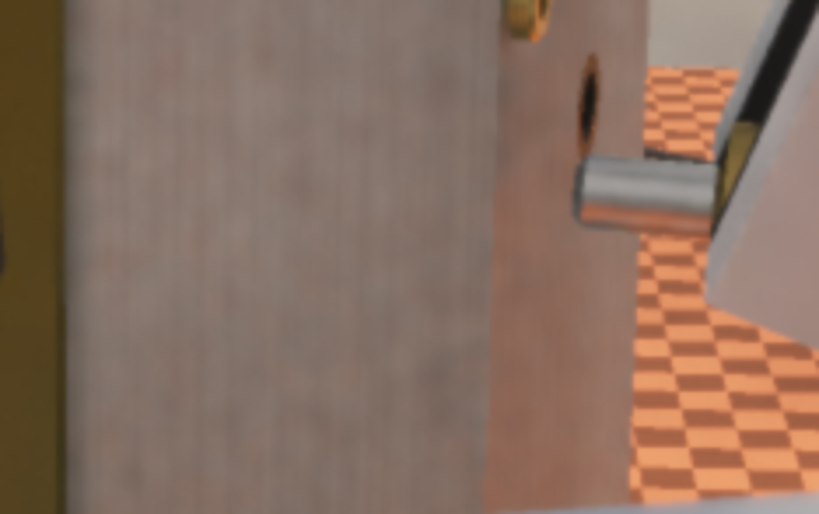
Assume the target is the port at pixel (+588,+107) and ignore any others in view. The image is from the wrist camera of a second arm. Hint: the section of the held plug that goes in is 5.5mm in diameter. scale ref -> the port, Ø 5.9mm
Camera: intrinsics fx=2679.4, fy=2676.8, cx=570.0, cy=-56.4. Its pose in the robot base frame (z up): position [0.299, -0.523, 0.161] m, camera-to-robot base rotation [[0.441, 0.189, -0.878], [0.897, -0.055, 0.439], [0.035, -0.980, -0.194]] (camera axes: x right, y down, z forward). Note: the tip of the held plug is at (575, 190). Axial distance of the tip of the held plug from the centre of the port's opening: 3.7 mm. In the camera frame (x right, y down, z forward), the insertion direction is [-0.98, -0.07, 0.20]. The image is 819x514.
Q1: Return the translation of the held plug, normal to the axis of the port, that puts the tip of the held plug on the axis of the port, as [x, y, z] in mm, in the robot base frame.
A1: [-18.0, 14.1, 0.3]

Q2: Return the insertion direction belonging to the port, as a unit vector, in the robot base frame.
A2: [-0.62, -0.79, 0.00]

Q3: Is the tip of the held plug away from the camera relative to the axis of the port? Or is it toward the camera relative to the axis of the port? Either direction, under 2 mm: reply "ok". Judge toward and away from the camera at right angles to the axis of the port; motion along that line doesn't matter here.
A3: Toward

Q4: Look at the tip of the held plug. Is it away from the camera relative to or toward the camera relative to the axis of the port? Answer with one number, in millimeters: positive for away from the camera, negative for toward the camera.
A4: -21.9

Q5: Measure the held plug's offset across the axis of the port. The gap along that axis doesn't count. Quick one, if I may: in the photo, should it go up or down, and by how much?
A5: Up, 6.5 mm

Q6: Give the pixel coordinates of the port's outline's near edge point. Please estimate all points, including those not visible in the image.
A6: (581, 105)

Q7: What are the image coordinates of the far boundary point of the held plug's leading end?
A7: (578, 190)

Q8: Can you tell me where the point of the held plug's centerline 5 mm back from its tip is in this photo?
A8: (643, 196)

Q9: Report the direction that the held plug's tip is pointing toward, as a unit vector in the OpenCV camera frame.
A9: [-0.99, -0.08, 0.11]

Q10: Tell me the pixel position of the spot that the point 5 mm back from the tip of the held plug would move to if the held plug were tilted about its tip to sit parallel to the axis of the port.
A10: (642, 196)

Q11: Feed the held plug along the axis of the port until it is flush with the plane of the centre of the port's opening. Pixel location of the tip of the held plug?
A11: (525, 185)
